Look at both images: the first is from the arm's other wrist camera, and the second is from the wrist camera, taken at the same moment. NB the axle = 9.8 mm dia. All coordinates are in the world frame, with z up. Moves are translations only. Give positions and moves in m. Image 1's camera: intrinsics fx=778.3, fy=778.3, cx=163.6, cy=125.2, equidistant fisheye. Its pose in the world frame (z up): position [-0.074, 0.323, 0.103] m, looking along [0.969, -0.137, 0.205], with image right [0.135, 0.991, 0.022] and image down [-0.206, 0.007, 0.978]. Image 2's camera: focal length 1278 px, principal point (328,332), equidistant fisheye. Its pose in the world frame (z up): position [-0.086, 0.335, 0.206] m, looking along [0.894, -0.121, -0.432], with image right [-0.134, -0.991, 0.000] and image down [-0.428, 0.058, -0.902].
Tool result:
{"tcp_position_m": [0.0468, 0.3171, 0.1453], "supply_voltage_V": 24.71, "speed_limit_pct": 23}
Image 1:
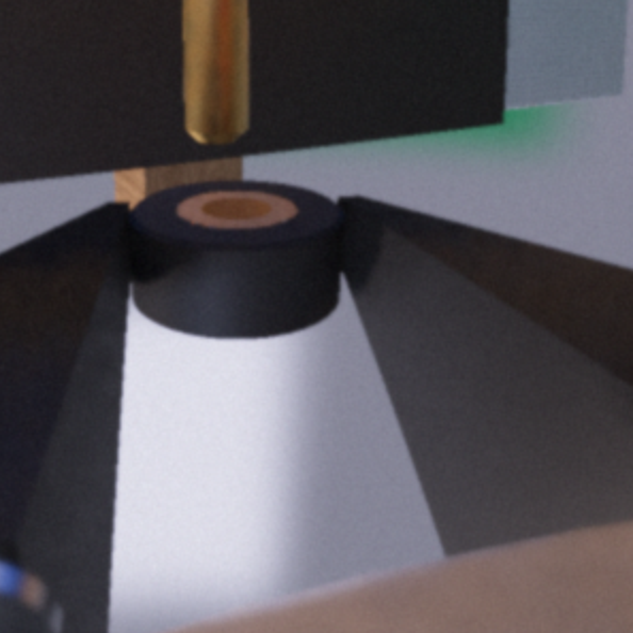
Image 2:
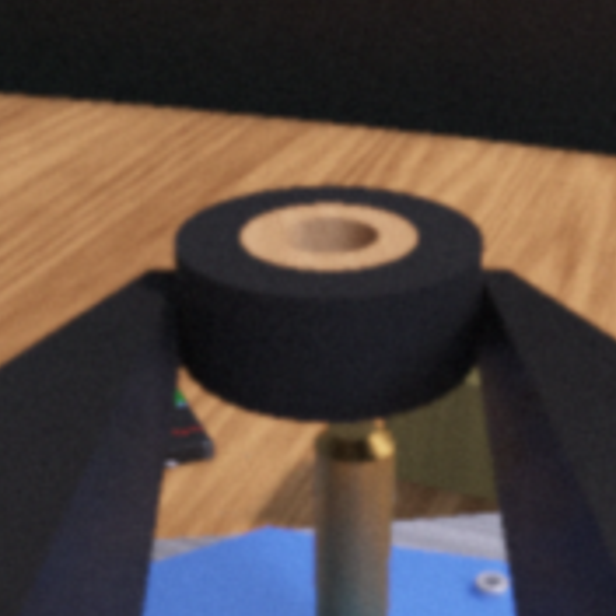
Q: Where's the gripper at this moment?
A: [0.0468, 0.3171, 0.1453]
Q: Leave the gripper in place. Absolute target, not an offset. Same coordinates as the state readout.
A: [0.0468, 0.3171, 0.1453]
